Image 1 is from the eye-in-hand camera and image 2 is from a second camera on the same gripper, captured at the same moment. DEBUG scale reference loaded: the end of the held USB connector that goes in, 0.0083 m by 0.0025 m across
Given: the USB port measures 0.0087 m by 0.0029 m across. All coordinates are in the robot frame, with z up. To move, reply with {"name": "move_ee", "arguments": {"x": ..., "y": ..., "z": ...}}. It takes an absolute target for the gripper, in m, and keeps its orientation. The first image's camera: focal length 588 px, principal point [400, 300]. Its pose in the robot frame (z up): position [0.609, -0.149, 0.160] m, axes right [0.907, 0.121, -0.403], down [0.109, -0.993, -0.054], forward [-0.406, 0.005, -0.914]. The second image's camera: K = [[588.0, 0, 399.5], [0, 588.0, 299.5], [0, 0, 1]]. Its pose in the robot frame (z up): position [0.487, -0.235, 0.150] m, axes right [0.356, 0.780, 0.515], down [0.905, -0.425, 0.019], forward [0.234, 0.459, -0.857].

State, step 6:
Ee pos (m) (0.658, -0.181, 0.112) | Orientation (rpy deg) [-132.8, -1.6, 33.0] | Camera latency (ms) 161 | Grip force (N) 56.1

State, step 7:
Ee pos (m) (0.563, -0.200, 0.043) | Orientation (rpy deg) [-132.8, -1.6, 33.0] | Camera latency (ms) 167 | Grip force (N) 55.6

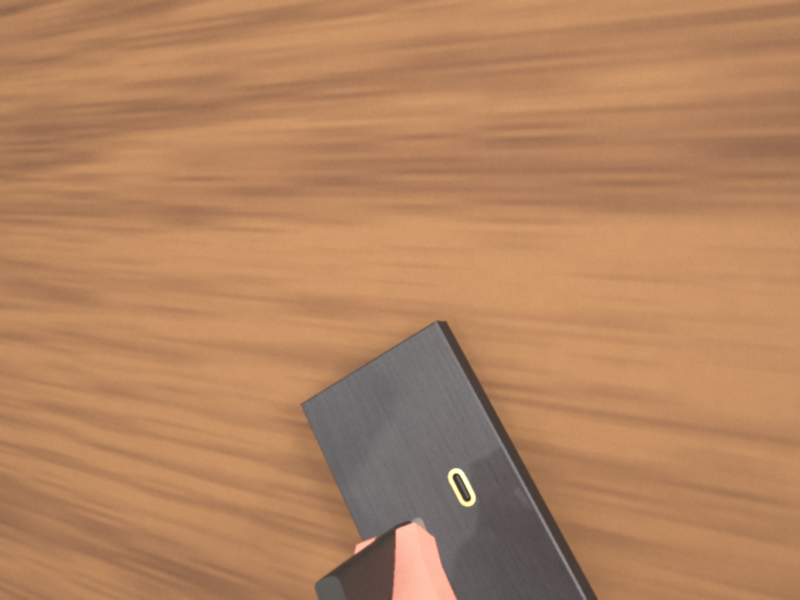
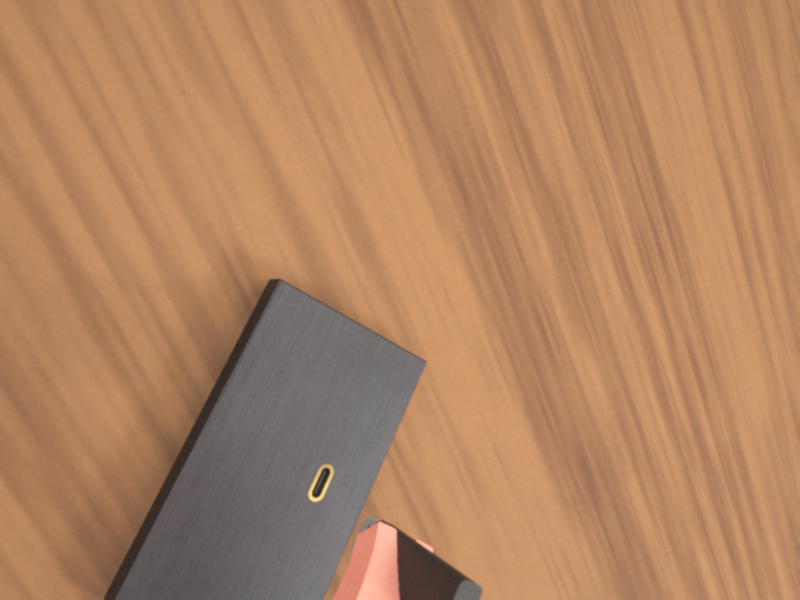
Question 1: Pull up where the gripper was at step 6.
(0.658, -0.181, 0.112)
